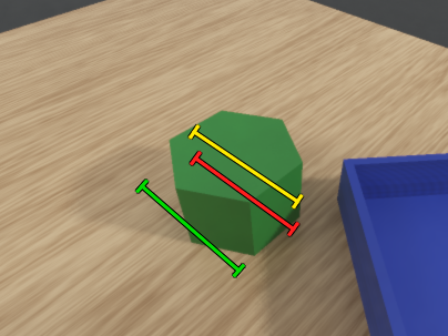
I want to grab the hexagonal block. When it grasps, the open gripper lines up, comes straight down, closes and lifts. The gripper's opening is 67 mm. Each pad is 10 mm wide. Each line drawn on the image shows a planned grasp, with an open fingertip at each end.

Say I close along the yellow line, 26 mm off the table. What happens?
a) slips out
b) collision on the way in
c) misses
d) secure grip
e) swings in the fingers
d
